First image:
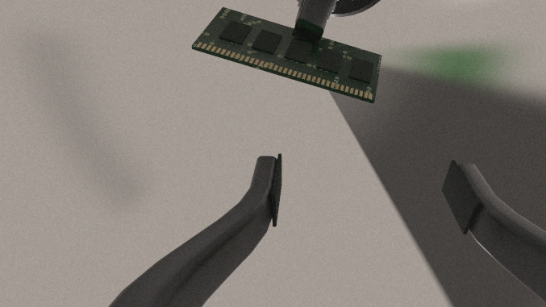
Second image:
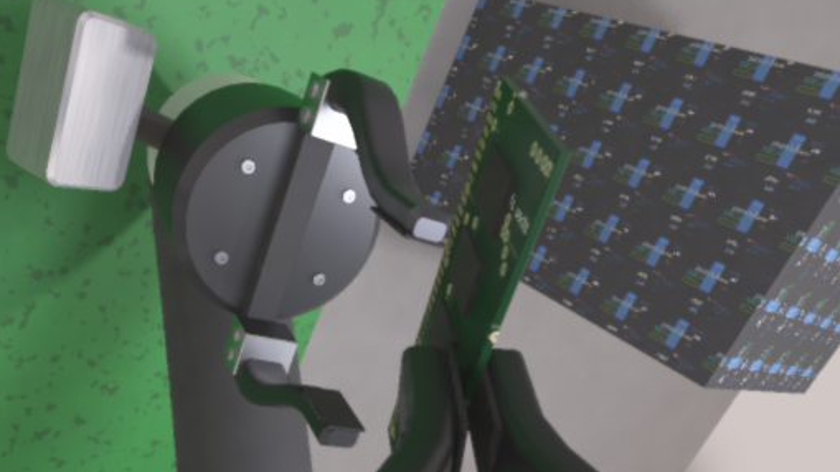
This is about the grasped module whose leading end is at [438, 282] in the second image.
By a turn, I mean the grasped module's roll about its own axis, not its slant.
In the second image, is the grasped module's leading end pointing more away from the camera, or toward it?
away
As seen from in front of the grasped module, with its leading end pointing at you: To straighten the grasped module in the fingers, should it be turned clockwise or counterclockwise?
clockwise
